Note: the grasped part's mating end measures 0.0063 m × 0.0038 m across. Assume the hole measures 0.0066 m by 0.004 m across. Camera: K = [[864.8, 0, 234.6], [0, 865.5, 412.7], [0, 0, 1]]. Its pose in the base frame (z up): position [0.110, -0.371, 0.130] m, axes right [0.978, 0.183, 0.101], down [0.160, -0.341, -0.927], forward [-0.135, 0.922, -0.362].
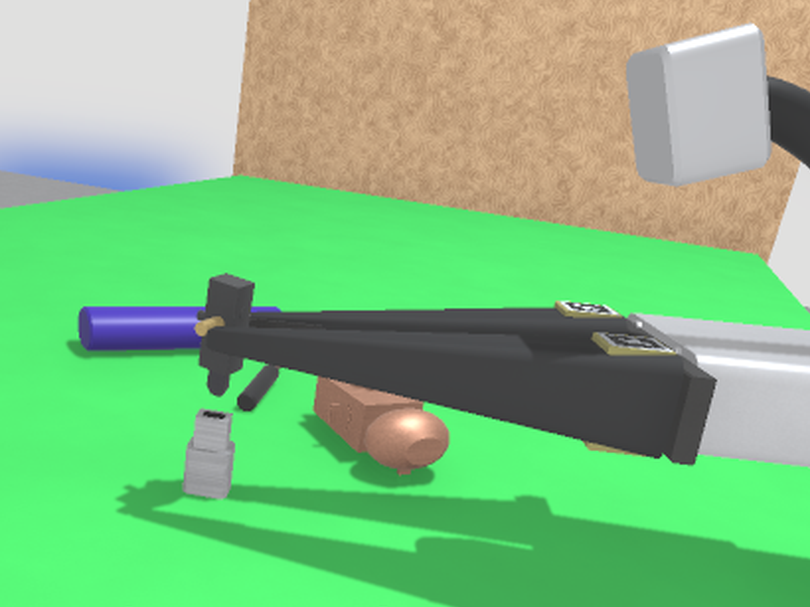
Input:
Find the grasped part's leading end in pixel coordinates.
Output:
[216, 394]
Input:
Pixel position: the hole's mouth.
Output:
[214, 415]
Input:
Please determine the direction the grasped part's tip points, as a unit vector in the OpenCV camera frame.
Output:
[-0.13, 0.90, 0.42]
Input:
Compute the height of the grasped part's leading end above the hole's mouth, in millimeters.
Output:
7.1 mm
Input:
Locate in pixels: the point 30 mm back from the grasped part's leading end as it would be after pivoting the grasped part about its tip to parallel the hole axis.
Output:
[225, 304]
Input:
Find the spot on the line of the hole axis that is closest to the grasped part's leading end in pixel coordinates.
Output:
[216, 394]
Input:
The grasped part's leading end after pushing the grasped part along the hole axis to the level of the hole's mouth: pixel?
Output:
[214, 415]
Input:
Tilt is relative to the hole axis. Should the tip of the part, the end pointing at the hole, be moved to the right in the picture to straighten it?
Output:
Yes
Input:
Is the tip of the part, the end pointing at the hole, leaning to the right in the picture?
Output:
No
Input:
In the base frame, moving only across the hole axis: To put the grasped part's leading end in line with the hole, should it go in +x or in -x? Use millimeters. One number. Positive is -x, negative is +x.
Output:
0.0
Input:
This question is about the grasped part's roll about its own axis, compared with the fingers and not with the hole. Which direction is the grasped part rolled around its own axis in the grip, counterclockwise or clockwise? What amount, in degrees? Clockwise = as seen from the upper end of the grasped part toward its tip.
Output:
Can't tell exactly from this view: somewhere between 55 deg clockwise and 8 deg clockwise. I'd look again from closer, or from another side.
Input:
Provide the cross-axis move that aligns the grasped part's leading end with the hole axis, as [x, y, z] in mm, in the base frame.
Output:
[0.0, 0.0, 0.0]
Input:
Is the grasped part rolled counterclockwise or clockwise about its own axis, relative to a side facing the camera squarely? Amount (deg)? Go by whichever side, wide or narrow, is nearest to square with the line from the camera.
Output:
Hard to tell from this view: somewhere between 62 deg clockwise and 14 deg clockwise. I'd look again from closer, or from another side.
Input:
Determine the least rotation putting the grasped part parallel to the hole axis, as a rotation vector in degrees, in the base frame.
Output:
[-4, -3, 0]
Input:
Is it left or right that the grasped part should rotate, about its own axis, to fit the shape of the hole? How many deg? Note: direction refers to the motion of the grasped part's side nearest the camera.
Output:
Can't tell exactly from this view: probably between 6 deg right and 53 deg right. I'd look again from closer, or from another side.
